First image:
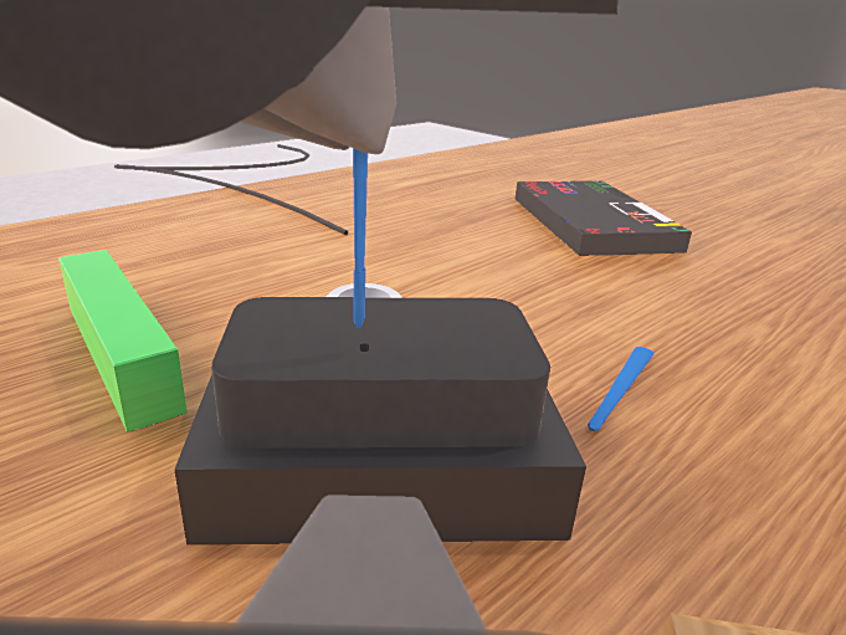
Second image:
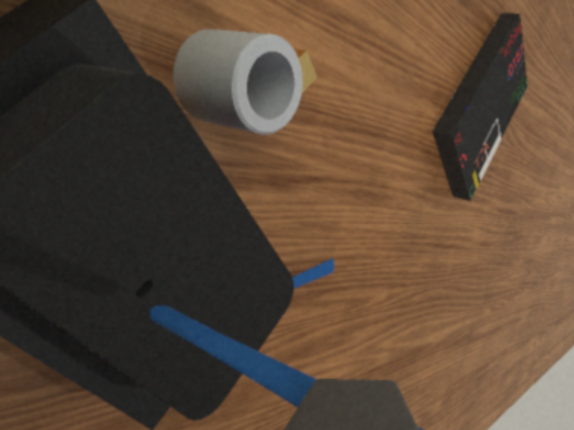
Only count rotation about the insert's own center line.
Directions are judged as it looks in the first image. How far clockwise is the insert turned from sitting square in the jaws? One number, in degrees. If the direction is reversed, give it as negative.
-3
